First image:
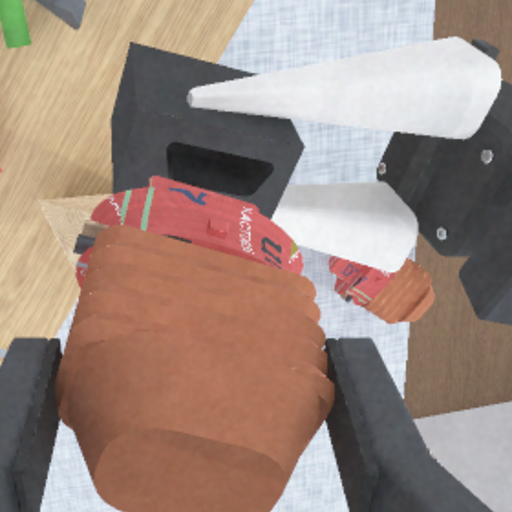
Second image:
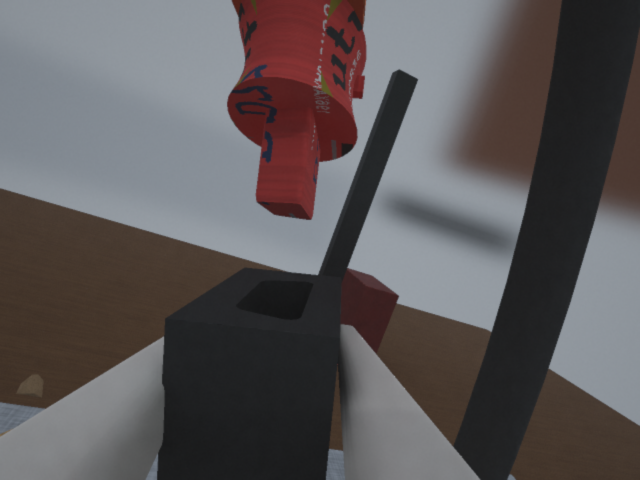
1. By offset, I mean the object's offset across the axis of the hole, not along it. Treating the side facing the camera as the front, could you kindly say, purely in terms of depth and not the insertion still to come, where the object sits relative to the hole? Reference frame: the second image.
Behind it

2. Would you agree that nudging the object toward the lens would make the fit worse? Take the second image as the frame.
No

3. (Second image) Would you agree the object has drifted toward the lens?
No

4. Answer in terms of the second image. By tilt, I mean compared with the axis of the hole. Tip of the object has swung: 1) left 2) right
1

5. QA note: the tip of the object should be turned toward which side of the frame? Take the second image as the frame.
Right

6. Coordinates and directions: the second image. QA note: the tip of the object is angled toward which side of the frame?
Left

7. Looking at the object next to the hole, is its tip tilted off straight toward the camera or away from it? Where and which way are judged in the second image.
Its tip is tilted off toward the camera.

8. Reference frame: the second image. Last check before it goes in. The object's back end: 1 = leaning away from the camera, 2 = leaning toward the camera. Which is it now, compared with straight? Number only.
1

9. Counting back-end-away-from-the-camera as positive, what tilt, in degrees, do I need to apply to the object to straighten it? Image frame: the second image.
-9 degrees
